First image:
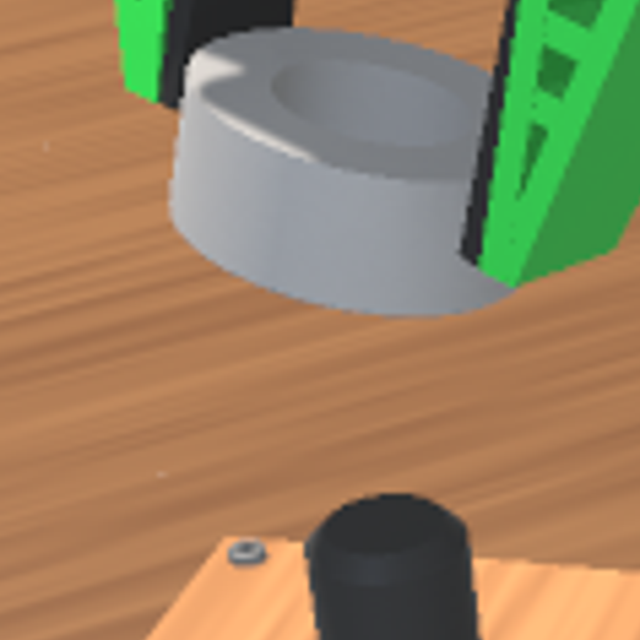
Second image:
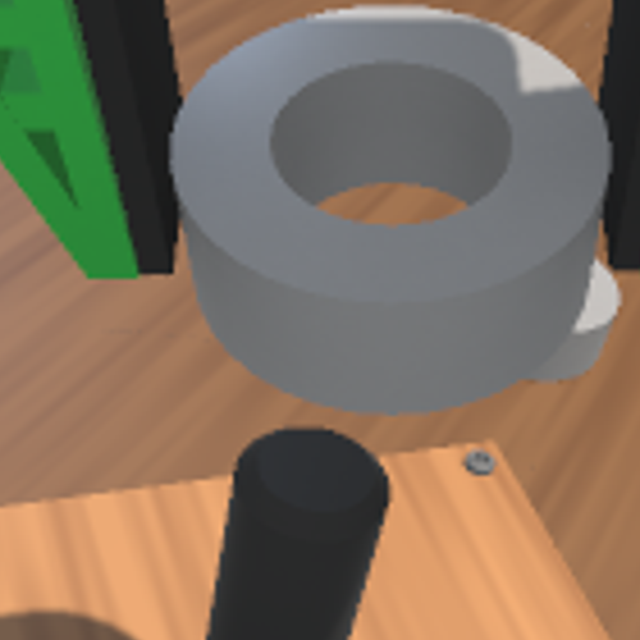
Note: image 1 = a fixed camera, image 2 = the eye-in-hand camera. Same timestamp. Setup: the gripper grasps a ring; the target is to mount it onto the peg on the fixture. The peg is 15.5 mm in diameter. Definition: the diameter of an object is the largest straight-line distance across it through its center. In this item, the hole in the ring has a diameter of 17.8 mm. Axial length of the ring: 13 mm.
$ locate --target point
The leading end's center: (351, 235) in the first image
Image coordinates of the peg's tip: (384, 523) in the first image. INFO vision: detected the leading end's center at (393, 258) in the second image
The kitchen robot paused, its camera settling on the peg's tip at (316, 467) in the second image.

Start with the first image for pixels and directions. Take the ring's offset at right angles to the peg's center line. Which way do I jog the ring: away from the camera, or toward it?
toward
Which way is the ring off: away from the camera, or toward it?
away
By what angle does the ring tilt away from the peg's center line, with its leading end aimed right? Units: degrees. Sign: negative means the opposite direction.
-15.9
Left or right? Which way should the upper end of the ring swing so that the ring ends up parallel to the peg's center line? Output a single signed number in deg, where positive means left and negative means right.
15.9
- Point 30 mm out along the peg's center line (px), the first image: (343, 226)
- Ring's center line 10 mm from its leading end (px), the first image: (368, 130)
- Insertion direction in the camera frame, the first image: [0.05, 0.82, 0.57]
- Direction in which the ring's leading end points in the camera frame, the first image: [-0.22, 0.82, 0.53]
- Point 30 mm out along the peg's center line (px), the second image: (375, 212)
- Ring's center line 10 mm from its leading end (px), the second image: (392, 166)
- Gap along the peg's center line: 27.7 mm
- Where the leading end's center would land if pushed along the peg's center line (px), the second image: (335, 490)
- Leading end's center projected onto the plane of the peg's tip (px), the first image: (387, 505)
